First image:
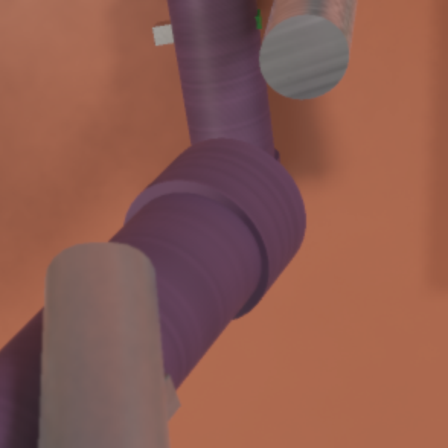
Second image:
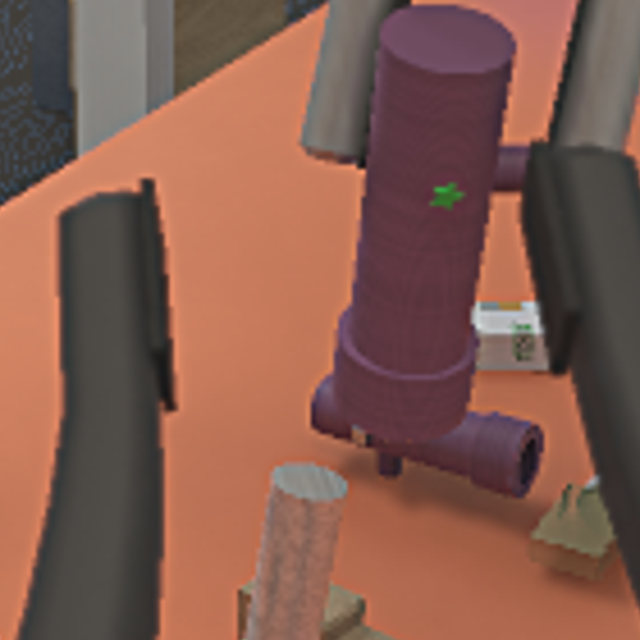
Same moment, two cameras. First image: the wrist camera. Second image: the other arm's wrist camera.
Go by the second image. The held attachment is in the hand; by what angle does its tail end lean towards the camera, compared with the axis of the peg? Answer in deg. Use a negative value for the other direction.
+17

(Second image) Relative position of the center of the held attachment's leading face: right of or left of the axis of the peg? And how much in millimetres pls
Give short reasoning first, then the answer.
Leading end at x=399, y=396, peg at x=309, y=481
Gap along the axis ≈ 19.3 mm
Pushed straight on, it lands at x=376, y=517
Its miss has a component of 72.4 px right
Scale that way ≈ 6.9 px/mm
Offset = 72.4 / 6.9 = 10.5 mm
Final answer: 10.5 mm right

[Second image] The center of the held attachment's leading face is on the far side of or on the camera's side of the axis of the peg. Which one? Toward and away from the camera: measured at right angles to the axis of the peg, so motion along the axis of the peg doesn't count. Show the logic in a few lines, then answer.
The second image: leading end at x=399, y=396, peg at x=309, y=481
The first image: leading end at x=233, y=209, peg at x=303, y=58
Let g be the gap along the axis, d the offset away from the second image's camera, and s the offset to the right in the second image
s ≈ 10.5 mm
In the second image it looks 14.0 mm out along the axis: 0.89 g + 0.45 d - 0.01 s = 14.0
In the first image it looks -4.7 mm across the axis (right is positive): 0.98 d + 0.19 s = -4.7
Solving: g = 19.3 mm, d = -6.8 mm
Final answer: Camera's side

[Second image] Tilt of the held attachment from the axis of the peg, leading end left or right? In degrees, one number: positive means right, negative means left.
+3
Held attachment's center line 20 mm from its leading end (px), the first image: x=160, y=292
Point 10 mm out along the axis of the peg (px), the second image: x=320, y=421
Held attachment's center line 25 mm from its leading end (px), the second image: x=418, y=253
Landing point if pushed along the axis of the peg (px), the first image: x=253, y=133

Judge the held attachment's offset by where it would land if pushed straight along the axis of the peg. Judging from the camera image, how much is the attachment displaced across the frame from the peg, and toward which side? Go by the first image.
4.3 mm toward the left

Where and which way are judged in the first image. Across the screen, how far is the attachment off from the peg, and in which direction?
4.3 mm to the left
